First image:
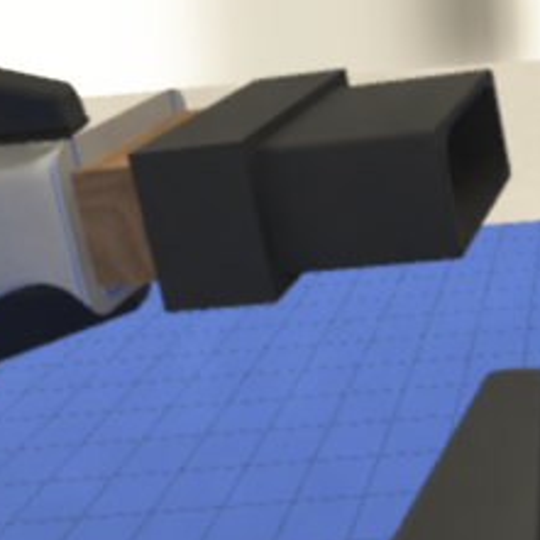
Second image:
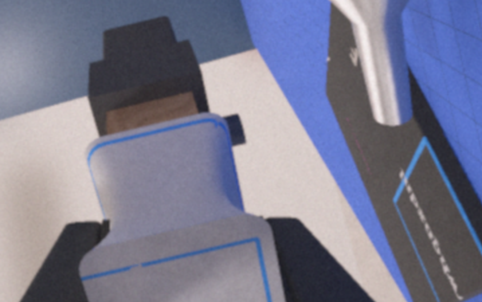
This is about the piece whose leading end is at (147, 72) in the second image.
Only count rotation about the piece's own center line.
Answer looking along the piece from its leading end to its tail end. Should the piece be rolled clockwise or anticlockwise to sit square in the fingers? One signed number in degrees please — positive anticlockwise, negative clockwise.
12.4
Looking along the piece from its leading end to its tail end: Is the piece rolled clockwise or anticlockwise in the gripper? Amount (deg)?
12.4 degrees clockwise
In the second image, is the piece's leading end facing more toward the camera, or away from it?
Away
